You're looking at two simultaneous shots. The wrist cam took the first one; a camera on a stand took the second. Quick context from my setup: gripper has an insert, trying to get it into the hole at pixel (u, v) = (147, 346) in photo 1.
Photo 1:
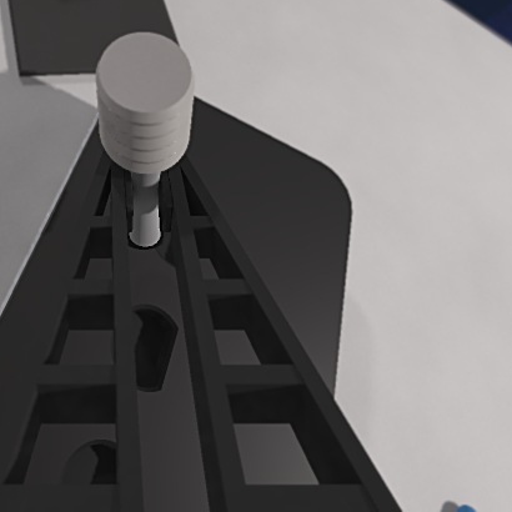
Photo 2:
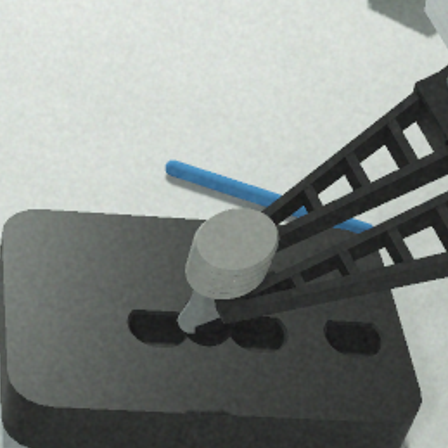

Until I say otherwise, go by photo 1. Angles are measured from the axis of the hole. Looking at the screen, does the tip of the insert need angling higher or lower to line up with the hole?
Higher
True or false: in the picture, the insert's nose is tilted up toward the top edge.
False
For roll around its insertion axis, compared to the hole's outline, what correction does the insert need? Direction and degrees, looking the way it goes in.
Clockwise 22°
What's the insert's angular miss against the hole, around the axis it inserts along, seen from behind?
22 degrees counterclockwise
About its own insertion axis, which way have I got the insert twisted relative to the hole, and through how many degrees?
Counterclockwise, through 22 degrees.
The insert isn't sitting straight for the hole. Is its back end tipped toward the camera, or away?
Toward
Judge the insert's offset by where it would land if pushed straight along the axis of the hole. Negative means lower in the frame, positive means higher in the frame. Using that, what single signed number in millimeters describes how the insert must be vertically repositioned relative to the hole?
-21.8 mm
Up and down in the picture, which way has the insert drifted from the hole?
Up
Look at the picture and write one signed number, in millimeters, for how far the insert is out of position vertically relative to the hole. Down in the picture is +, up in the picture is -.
-21.8 mm
